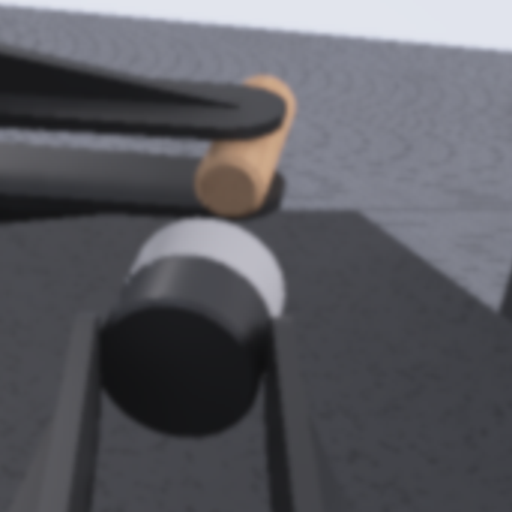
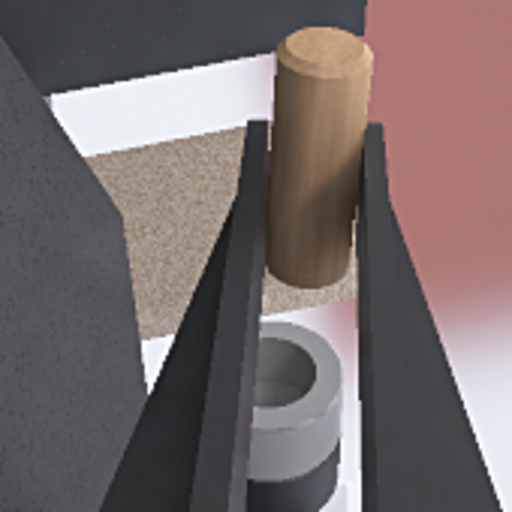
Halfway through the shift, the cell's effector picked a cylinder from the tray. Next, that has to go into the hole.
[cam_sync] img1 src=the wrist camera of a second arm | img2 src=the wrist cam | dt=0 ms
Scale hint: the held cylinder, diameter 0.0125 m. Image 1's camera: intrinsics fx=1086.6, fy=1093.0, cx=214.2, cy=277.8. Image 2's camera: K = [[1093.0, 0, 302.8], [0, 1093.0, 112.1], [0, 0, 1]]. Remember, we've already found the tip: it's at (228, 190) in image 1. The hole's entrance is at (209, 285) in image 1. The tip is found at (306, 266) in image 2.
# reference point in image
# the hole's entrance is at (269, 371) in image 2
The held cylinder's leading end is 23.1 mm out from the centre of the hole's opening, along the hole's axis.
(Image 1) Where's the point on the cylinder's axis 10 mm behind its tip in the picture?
(239, 163)
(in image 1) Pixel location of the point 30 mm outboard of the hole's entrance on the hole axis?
(242, 200)
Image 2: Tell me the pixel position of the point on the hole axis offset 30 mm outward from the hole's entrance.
(270, 223)
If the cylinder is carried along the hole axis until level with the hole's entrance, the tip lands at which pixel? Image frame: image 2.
(303, 378)
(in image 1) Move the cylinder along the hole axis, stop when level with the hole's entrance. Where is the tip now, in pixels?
(200, 255)
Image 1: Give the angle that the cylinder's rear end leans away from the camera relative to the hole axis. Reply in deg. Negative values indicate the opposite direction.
-3
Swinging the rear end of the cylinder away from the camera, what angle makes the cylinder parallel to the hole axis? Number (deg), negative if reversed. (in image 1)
3
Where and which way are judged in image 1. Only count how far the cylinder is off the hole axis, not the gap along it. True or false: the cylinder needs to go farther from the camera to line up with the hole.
True
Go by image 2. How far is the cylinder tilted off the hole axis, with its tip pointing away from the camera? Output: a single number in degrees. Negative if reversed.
-1
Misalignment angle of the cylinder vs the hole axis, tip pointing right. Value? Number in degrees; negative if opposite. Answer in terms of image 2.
-3
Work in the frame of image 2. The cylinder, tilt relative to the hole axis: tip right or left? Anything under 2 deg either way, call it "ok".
Left
